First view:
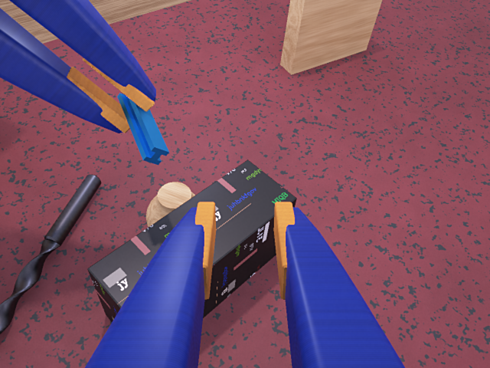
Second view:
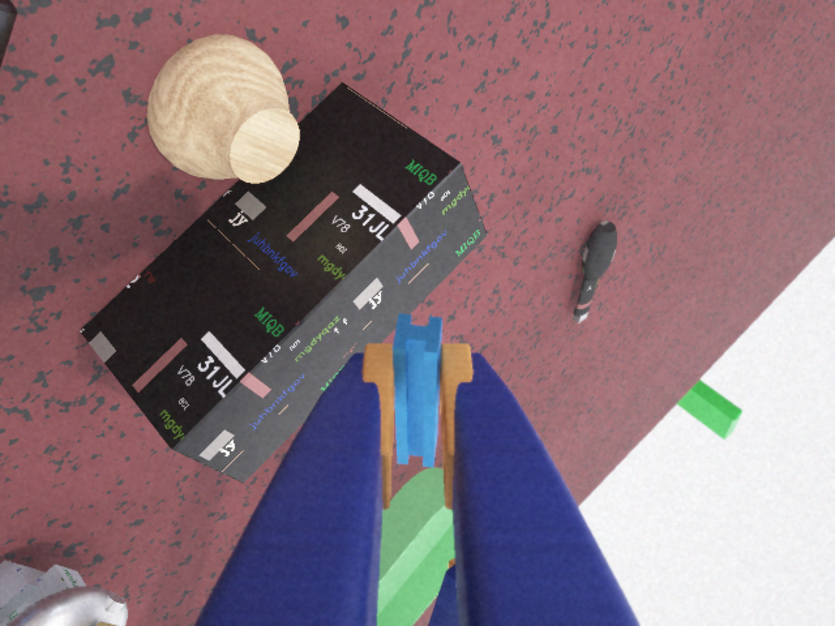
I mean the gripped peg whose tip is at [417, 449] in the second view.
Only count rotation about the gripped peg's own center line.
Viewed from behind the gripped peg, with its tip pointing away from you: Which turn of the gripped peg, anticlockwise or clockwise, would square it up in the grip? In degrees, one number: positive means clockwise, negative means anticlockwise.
-7
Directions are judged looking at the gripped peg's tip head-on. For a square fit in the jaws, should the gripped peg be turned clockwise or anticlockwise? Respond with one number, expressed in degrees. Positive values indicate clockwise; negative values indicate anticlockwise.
+7
